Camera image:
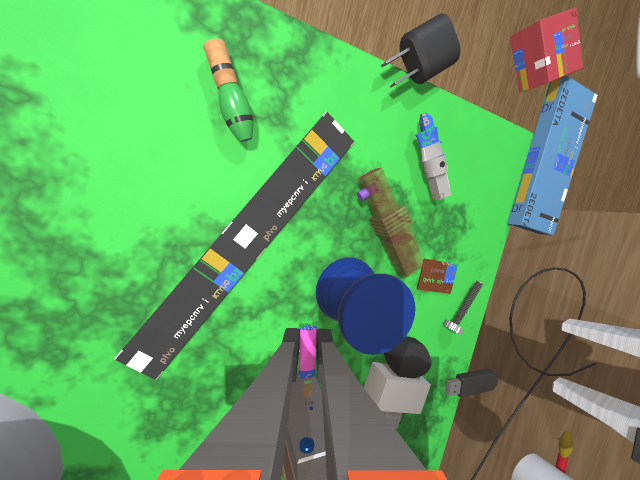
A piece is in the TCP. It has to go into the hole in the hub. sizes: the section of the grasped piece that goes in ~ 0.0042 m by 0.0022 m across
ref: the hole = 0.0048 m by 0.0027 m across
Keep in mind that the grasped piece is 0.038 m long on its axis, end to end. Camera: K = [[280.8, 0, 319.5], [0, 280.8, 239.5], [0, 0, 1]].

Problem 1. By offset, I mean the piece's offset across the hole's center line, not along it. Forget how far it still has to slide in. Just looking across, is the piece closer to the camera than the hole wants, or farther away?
farther away
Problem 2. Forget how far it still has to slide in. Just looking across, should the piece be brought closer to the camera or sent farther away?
closer
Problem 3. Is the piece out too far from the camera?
Yes
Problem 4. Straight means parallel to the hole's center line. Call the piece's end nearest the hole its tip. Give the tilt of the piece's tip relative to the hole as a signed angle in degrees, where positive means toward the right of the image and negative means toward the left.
-2°
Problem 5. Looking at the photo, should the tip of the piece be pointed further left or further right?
It should be pointed further right.
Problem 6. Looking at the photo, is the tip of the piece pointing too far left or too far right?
It's pointing too far left.
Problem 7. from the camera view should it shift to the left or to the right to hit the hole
to the right
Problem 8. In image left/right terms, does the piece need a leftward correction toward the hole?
No
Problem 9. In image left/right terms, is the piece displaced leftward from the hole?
Yes
